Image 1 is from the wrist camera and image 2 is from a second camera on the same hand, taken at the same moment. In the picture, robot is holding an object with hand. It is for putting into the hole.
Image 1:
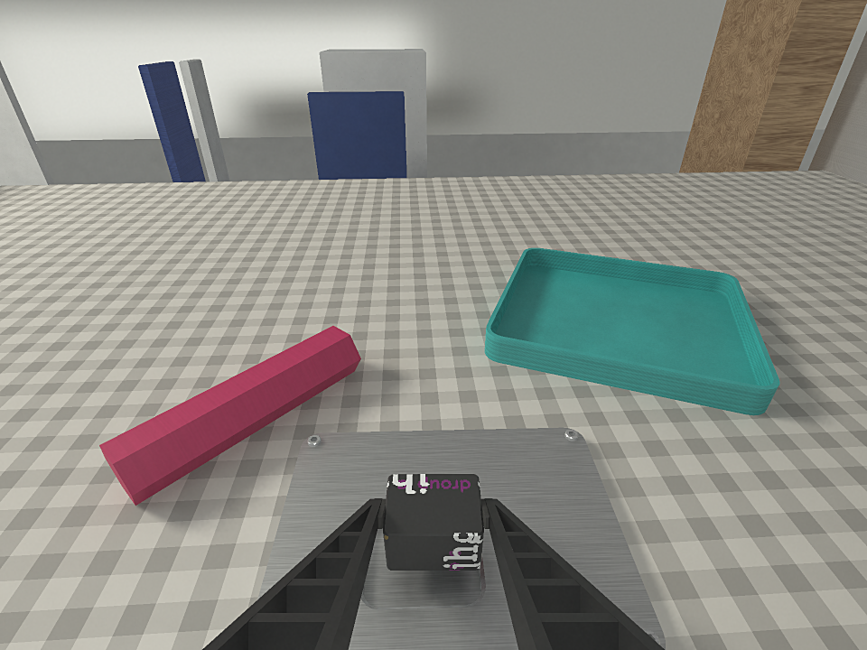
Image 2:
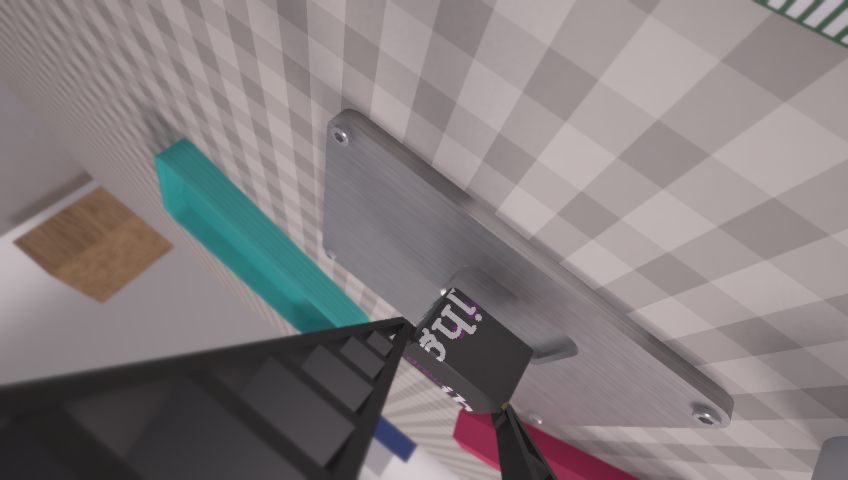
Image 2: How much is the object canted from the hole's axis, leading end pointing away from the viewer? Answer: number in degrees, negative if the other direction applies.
0.9

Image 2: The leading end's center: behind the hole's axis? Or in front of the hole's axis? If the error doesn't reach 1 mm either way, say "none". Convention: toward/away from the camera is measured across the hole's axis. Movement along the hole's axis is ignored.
behind

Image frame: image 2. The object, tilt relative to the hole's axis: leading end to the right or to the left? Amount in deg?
0.4° left

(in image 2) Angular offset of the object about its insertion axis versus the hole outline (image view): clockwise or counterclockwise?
clockwise

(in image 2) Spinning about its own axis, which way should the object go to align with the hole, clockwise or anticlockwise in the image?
It should go anticlockwise.
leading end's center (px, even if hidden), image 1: [433, 538]
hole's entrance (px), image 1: [422, 557]
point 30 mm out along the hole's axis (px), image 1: [420, 501]
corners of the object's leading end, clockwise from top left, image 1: [392, 510], [474, 510], [479, 569], [388, 569]
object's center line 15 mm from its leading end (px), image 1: [433, 512]
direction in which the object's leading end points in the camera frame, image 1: [0.00, 0.83, 0.55]
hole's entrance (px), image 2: [502, 318]
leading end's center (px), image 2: [479, 326]
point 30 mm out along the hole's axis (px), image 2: [451, 402]
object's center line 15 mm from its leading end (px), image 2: [455, 365]
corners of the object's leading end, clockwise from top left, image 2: [432, 305], [454, 286], [535, 350], [501, 360]
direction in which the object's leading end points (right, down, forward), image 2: [0.56, -0.67, 0.49]
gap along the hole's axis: 5 mm
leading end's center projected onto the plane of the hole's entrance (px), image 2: [487, 313]
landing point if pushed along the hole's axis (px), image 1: [433, 547]

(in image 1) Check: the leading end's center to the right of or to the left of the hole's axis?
right
